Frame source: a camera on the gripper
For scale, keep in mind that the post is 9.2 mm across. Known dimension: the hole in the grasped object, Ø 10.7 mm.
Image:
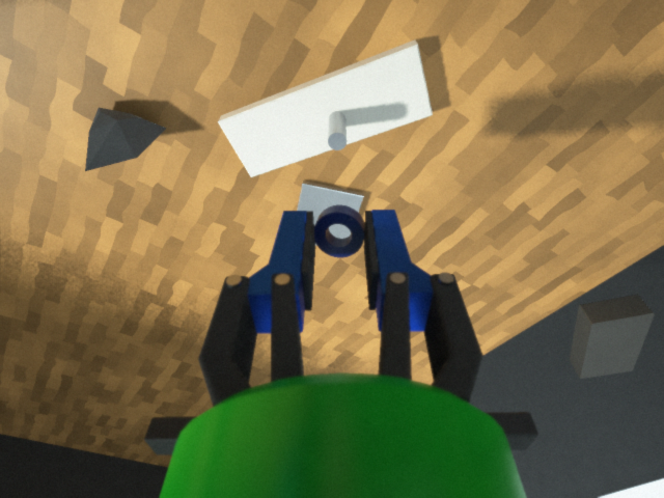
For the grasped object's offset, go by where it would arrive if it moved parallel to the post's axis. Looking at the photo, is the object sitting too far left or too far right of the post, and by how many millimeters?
Too far right, 1.2 mm

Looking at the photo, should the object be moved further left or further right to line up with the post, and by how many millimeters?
Further left, 1.2 mm

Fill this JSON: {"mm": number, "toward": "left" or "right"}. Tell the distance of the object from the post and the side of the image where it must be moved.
{"mm": 1.2, "toward": "left"}

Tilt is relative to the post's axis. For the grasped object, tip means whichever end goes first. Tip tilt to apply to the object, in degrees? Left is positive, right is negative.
+8°

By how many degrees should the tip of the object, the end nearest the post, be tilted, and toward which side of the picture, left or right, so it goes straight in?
8° to the left

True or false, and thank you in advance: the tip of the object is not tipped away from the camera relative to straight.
False

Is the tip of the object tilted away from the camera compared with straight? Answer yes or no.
yes

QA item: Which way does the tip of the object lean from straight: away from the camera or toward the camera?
The tip leans 11° away from the camera.

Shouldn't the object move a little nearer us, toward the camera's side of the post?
Yes

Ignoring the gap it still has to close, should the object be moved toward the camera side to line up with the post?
Yes
